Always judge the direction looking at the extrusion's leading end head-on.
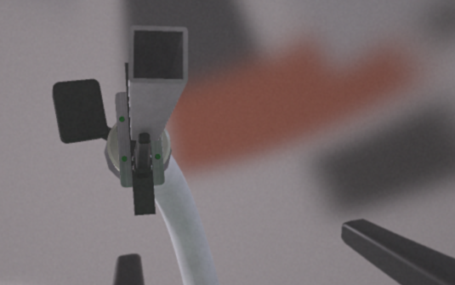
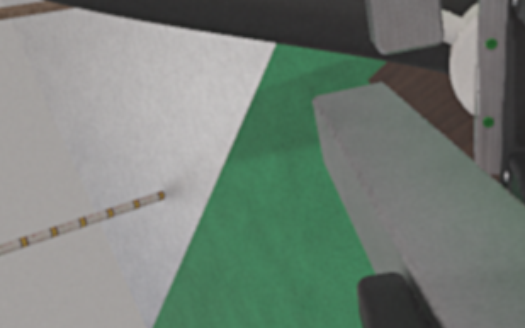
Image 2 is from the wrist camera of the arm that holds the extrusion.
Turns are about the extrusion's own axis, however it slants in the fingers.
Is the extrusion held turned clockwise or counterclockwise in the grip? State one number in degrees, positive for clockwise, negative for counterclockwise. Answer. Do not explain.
+5
